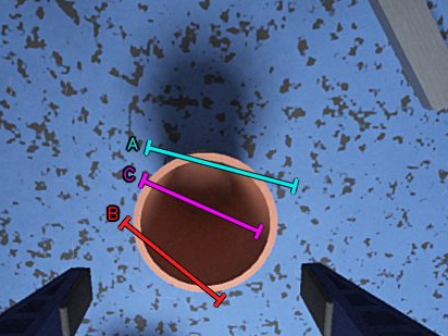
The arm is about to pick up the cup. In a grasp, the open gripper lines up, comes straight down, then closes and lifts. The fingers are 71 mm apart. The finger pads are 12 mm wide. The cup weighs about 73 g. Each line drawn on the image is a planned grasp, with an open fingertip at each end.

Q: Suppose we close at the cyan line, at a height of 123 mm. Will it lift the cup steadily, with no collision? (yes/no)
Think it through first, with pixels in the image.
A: Open fingertips: (147, 147) and (294, 186)
Way in: clear.
Between the pads: nothing. They close 8 mm short of it.
Answer: no
